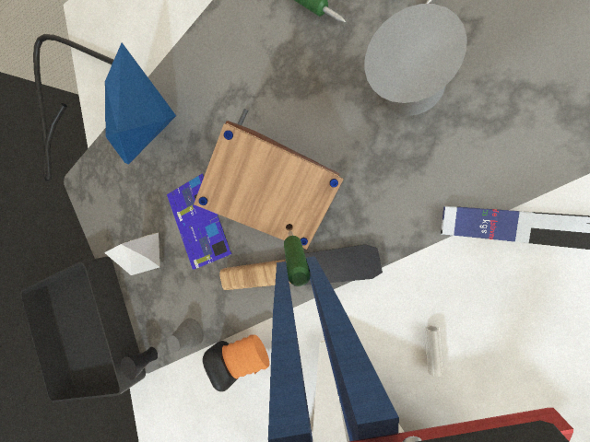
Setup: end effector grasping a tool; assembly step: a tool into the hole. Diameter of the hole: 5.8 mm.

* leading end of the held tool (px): [289, 230]
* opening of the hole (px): [289, 227]
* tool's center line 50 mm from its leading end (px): [296, 262]
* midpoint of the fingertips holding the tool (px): [296, 263]
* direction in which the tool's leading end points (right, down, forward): [-0.06, -0.33, 0.94]
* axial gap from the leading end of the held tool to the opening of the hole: 7.4 mm
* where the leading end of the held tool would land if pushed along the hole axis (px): [289, 227]
